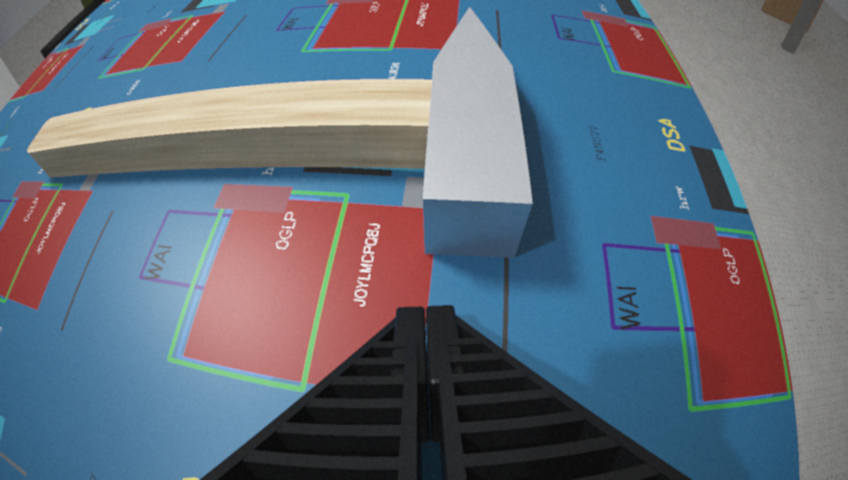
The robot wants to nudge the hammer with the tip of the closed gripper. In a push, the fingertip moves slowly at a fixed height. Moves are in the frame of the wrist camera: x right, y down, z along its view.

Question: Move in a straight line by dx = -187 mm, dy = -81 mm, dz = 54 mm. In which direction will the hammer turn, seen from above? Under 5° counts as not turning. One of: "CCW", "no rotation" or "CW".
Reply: CW
